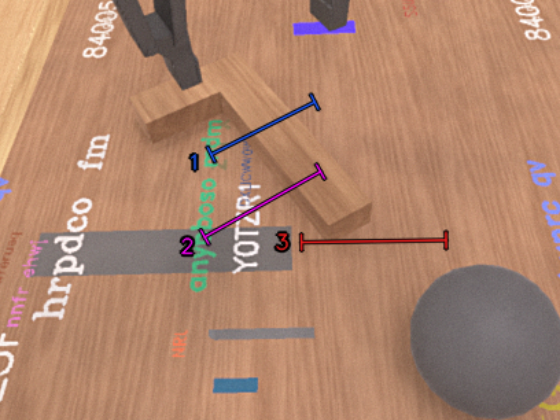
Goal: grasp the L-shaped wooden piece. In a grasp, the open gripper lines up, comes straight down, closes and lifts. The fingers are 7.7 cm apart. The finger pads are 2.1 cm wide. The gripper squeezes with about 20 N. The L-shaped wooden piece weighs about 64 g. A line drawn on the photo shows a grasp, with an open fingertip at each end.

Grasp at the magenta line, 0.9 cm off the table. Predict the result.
A finger hits the L-shaped wooden piece on the way in.
